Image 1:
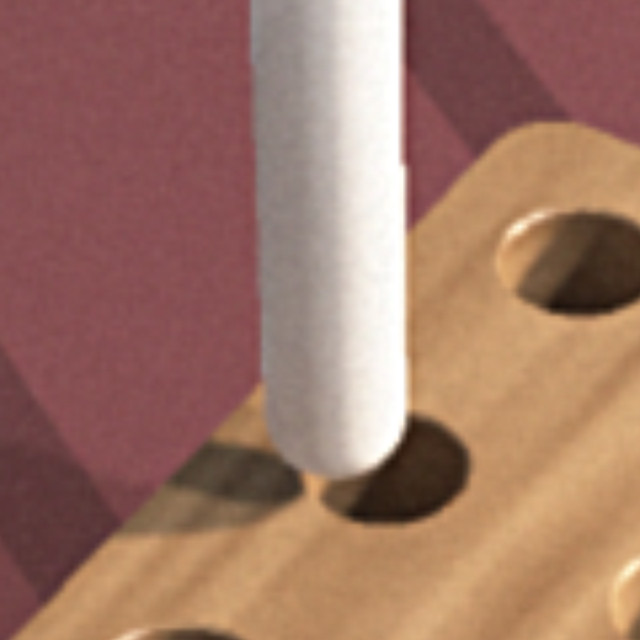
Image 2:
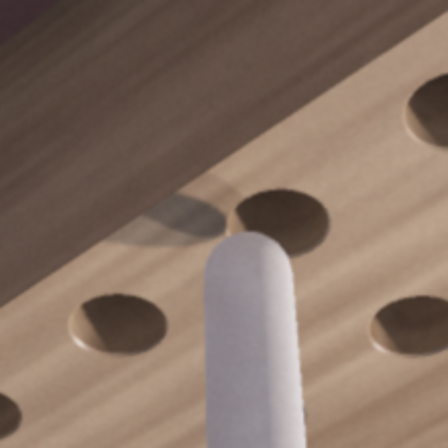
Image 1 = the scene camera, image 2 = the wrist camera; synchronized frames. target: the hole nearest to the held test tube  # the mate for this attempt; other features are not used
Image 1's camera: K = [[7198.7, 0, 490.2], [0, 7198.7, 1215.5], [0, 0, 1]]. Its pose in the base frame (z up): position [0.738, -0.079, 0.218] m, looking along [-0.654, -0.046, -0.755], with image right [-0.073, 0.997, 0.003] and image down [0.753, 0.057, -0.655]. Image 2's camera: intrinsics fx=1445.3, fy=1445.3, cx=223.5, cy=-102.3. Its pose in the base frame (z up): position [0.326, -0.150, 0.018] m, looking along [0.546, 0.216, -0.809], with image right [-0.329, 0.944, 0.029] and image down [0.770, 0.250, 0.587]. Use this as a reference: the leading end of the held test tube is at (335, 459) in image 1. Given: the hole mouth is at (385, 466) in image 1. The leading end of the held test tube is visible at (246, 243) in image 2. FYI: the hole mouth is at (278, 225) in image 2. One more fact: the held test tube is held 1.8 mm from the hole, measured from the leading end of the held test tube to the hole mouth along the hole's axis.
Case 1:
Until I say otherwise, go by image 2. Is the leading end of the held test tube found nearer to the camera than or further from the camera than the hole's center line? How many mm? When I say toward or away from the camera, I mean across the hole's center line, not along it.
further, 0.2 mm
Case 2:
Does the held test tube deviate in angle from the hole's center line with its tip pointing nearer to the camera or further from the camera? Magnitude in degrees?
0°
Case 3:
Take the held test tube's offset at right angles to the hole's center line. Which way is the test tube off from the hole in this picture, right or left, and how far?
Left, 3.2 mm
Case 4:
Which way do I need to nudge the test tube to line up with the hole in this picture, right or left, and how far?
Right, 3.2 mm
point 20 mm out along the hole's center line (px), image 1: (383, 210)
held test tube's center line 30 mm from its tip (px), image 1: (326, 66)
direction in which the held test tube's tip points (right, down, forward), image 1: [0.00, 0.65, 0.76]
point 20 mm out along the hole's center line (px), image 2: (292, 405)
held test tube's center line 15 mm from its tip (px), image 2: (252, 377)
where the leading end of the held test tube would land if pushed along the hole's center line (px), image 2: (245, 229)
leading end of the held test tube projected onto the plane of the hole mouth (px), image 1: (335, 480)
